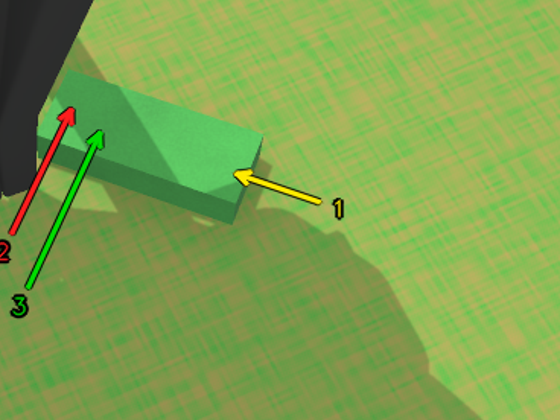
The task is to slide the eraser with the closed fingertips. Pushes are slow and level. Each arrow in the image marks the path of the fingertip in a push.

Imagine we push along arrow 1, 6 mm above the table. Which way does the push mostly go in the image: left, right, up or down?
left

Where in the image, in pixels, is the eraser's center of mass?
(149, 146)

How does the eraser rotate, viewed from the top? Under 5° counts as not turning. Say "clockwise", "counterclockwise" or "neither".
neither
